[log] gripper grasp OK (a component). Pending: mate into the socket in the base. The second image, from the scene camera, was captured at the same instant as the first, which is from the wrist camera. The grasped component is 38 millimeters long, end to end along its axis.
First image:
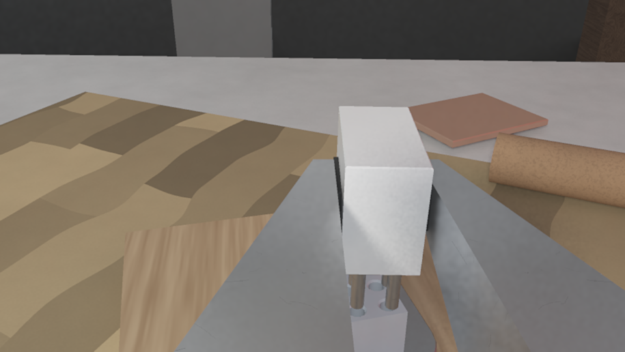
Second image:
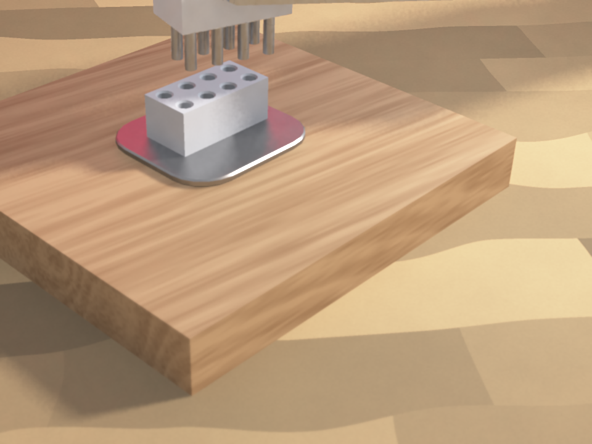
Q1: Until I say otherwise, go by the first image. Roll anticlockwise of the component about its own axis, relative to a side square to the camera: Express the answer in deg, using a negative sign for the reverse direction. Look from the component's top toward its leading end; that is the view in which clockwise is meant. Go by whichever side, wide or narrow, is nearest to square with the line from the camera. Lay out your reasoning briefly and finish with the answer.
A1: Across its leading end, its midline runs from (348, 272) to (391, 273)
Square to the camera, that would run from (348, 270) to (391, 274)
So it's rolled about 8° anticlockwise
Final answer: 8
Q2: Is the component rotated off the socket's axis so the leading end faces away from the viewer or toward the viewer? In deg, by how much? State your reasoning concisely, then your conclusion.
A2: If it were straight, the component would be seen about 54° from end-on
It's seen about 53° from end-on
Its top leans 54 - 53 = 1° toward the viewer, so its leading end points away from the viewer
Final answer: 1° away
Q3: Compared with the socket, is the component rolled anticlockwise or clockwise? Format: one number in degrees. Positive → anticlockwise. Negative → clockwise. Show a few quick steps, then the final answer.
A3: Across its leading end, its midline runs from (348, 272) to (391, 273)
Matched to the socket, that would run from (349, 275) to (390, 269)
So it's rolled about 15° clockwise
Final answer: -15
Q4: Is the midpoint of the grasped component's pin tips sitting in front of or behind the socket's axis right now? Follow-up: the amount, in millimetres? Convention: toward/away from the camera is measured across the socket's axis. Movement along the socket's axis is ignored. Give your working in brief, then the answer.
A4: The first image: leading end at (369, 272), socket at (356, 278)
The second image: leading end at (223, 55), socket at (207, 85)
Let g be the gap along the axis, d the offset away from the first image's camera, and s the offset to the right in the first image
s ≈ 3.3 mm
In the first image it looks 1.6 mm out along the axis: 0.8 g + 0.6 d - 0.01 s = 1.6
In the second image it looks 4.5 mm across the axis (right is positive): -0.93 d - 0.36 s = 4.5
Solving: g = 6.6 mm, d = -6.1 mm
Final answer: 6.1 mm in front
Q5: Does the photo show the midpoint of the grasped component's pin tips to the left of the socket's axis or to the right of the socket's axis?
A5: right
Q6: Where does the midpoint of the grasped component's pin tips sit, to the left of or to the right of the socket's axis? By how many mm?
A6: 3.3 mm right
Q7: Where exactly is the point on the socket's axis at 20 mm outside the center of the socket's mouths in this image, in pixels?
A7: (359, 213)
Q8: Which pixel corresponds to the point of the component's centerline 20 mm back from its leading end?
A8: (375, 203)
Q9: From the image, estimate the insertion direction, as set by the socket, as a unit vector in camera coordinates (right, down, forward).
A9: [-0.01, 0.89, 0.45]
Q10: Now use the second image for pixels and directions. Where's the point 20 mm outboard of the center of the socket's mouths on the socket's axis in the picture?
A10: (206, 16)
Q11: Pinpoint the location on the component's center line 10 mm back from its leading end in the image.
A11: (223, 20)
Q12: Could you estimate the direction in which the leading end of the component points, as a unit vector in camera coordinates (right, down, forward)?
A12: [-0.04, 0.84, 0.54]
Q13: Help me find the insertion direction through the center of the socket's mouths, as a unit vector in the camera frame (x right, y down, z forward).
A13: [-0.03, 0.83, 0.55]
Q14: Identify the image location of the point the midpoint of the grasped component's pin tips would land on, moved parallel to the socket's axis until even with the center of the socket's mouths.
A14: (223, 77)
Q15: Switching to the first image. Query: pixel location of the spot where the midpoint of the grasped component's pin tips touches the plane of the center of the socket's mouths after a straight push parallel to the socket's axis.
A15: (368, 293)
